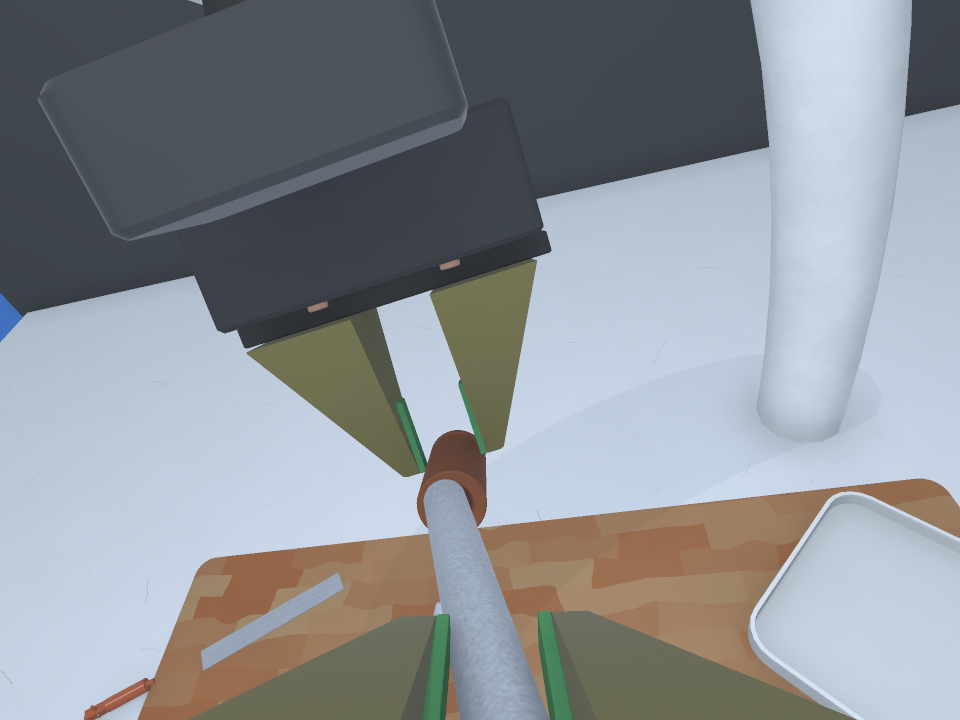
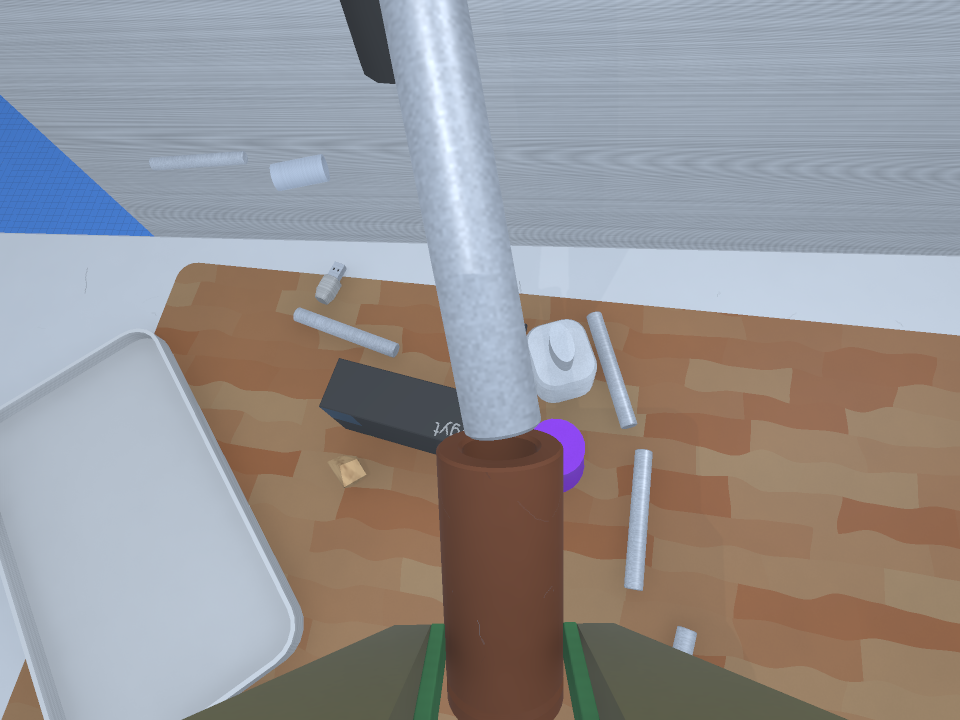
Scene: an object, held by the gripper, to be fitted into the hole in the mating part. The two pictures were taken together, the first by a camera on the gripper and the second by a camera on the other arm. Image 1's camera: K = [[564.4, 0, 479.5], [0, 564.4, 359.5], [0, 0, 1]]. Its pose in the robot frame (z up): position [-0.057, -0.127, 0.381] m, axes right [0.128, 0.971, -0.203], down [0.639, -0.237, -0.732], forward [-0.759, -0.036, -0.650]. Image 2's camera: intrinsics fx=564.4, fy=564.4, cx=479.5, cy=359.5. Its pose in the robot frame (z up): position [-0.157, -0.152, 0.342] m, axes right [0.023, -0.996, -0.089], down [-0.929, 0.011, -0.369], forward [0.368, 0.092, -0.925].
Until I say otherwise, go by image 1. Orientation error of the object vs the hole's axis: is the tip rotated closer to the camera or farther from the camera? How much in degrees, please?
2 degrees farther
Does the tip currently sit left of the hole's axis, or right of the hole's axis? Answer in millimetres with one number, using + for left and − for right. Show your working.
Tip at (444, 498), hole at (451, 505)
Gap along the axis ≈ 3.3 mm
Pushed straight in, it lands at (445, 493)
Its miss has a component of 7.9 px left
Scale that way ≈ 4.1 px/mm
Offset = 7.9 / 4.1 = 1.9 mm
=> 1.9
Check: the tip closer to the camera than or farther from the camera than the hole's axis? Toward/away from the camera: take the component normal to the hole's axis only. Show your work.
Image 1: tip at (444, 498), hole at (451, 505)
Image 2: tip at (503, 428), hole at (499, 444)
Let g be the gap along the axis, d the offset away from image 1's camera, and s the offset to the right in image 1
s ≈ -1.9 mm
In image 1 it looks -1.2 mm out along the axis: 0.38 g + 0.92 d + 0.02 s = -1.2
In image 2 it looks 2.0 mm out along the axis: 0.94 g + 0.3 d + 0.15 s = 2.0
Solving: g = 3.3 mm, d = -2.6 mm
=> closer
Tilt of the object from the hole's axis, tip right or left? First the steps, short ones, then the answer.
Tip at (444, 498)
50 mm back along its center line: (477, 621)
If it were straight, that would be at (422, 625)
The difference has a component of 53.6 px right
At about 6.64 px/mm, that's 53.6 / 6.64 = 8.1 mm
Its tail end leans asin(8.1 / 50) = 9° that way, so its tip points left
=> left
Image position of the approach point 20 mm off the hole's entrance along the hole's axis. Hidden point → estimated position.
(446, 542)
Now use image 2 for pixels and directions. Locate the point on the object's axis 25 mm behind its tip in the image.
(466, 234)
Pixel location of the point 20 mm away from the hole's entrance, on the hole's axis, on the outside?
(495, 297)
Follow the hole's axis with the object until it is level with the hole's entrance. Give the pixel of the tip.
(504, 453)
